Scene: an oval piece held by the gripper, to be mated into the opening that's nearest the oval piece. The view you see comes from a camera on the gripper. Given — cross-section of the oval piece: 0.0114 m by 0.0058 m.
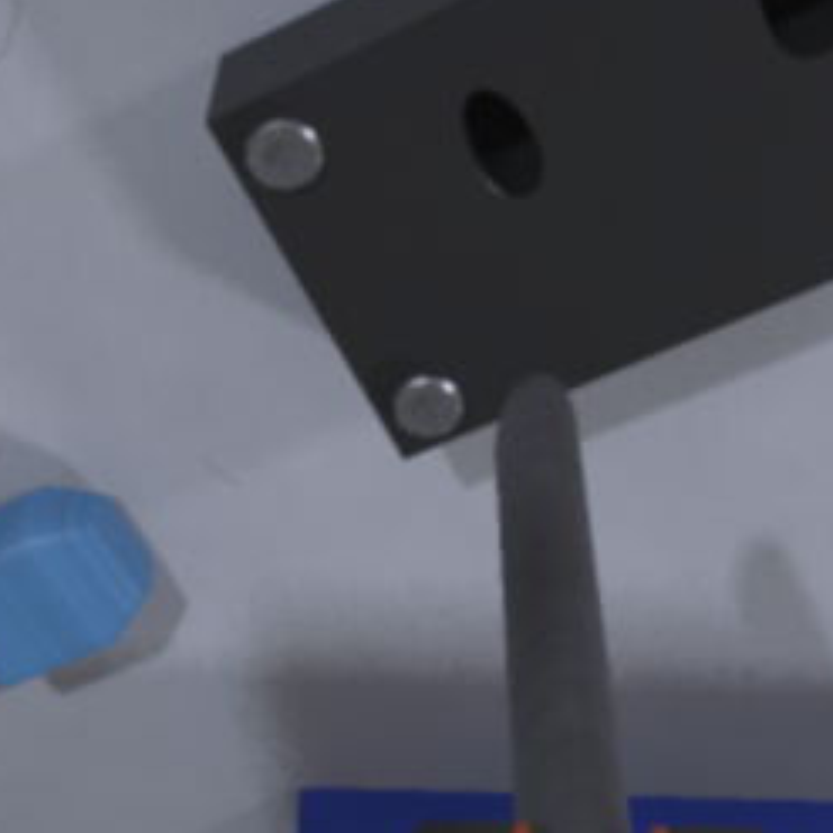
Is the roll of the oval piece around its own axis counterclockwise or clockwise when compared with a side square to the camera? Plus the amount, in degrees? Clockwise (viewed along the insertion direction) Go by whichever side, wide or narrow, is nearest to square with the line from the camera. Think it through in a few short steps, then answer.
Across its tip, its midline runs from [495, 447] to [577, 448]
Square to the camera, that would run from [495, 451] to [577, 443]
So it's rolled about 8° clockwise
Final answer: Clockwise, 8 deg

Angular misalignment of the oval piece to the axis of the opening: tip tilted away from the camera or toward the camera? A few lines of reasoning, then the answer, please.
If it were straight, the oval piece would be seen about 32° from end-on
It's seen about 30° from end-on
Its tail end leans 32 - 30 = 2° toward the camera, so its tip points away from the camera
Final answer: Away

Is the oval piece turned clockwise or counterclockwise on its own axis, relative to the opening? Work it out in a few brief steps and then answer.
Across its tip, its midline runs from [495, 447] to [577, 448]
Matched to the opening, that would run from [499, 463] to [574, 431]
So it's rolled about 28° clockwise
Final answer: Clockwise

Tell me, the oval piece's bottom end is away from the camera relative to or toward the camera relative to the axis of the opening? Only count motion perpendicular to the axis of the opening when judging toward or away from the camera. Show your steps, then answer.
Tip at [536, 447], opening at [501, 146]
Gap along the axis ≈ 55.3 mm
Pushed straight in, it lands at [510, 129]
Its miss has a component of 15.4 px toward the camera
Scale that way ≈ 10.22 px/mm
Offset = 15.4 / 10.22 = 1.5 mm
Final answer: Toward

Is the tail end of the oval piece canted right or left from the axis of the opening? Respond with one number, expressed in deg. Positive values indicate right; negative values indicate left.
0

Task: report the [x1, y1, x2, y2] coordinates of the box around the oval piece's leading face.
[494, 375, 578, 517]

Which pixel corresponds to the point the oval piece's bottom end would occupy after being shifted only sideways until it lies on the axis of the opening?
[525, 467]

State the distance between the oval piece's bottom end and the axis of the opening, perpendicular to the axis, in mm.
1.7 mm
